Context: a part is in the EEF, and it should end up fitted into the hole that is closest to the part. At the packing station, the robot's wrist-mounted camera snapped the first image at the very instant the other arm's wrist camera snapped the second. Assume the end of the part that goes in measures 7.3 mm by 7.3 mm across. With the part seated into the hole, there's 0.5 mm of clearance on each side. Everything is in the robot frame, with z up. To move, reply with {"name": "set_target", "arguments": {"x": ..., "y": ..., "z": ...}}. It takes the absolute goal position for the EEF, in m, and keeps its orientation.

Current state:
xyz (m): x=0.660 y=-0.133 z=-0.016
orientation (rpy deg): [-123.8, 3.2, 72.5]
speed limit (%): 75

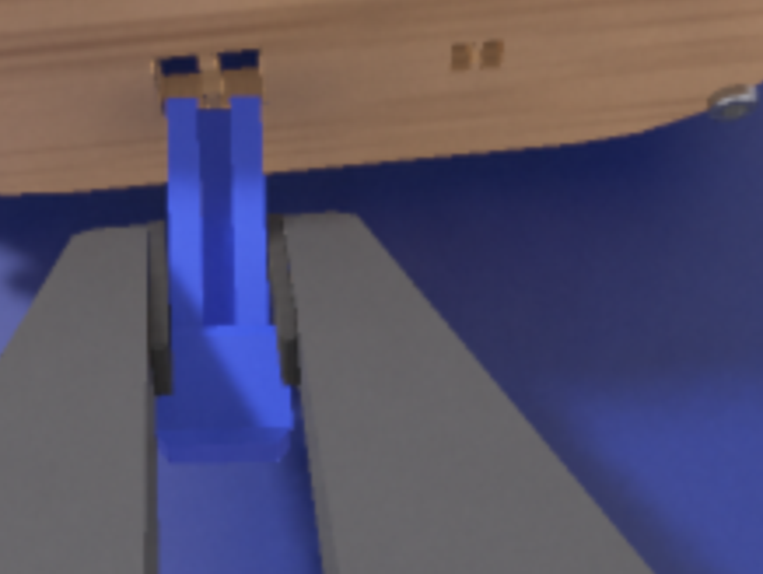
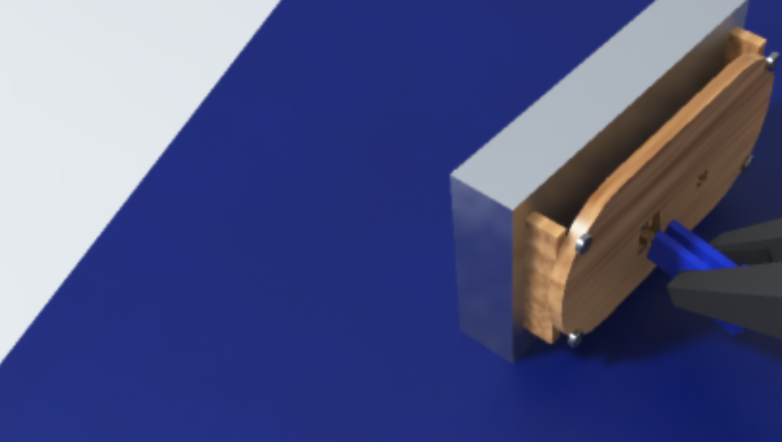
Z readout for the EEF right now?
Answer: -0.016 m
